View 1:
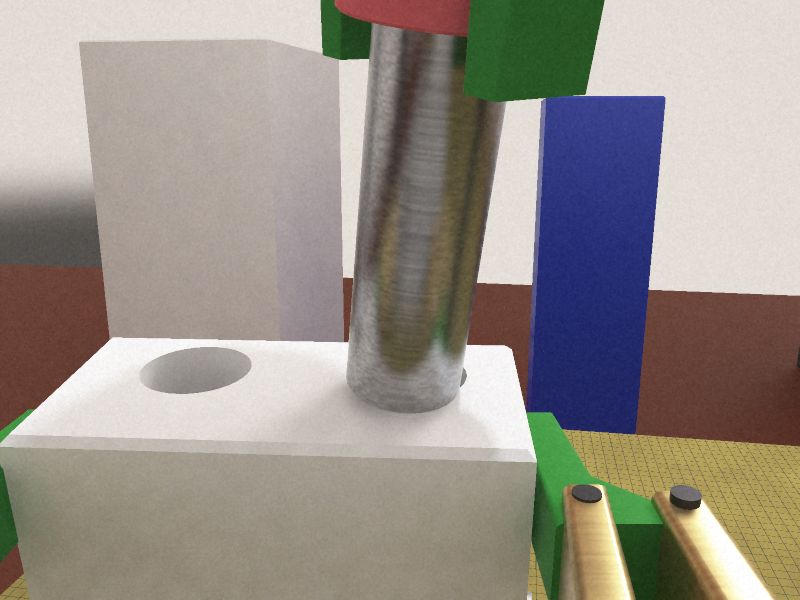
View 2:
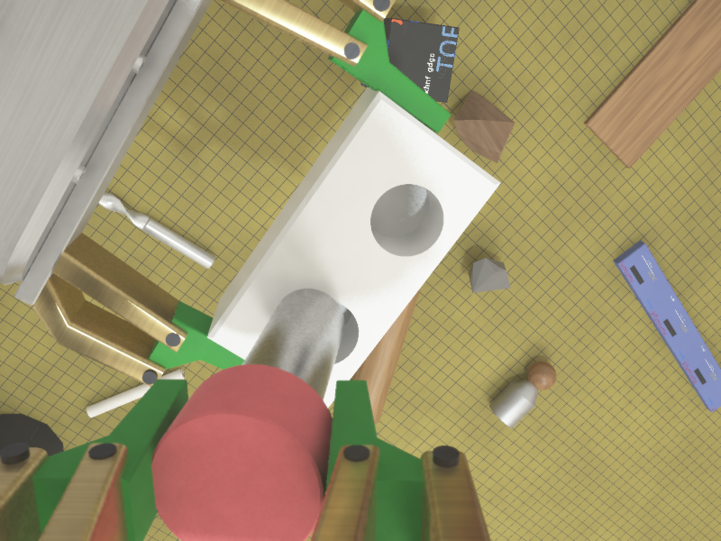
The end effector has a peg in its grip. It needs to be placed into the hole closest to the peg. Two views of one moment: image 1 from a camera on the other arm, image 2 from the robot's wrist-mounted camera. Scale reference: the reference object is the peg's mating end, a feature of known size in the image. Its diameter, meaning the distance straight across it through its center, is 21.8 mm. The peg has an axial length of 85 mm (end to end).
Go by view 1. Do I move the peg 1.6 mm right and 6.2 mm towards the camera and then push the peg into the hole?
No. That move goes the wrong way. Swing the peg's back end 5.5 degrees left and 8.6 degrees away from the camera, pivoting on its tip. Shift the peg 1.6 mm right and 6.2 mm away from the camera. Then push it straight in.
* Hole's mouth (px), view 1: (411, 373)
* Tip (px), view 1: (403, 378)
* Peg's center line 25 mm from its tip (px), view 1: (417, 260)
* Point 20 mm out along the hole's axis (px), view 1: (411, 278)
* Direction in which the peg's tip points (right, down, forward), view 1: [-0.09, 0.87, 0.48]
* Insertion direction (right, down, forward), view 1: [0.00, 0.94, 0.35]
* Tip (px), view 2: (309, 322)
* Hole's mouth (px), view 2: (323, 333)
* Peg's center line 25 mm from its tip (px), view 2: (294, 356)
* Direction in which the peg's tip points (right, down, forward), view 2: [0.09, -0.30, 0.95]
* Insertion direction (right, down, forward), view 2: [-0.09, -0.30, 0.95]
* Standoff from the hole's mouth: 2.0 mm
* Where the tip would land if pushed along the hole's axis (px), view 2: (309, 319)
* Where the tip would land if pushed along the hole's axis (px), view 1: (403, 387)

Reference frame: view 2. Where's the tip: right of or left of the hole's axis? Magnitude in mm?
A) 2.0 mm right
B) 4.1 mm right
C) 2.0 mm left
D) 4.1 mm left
D
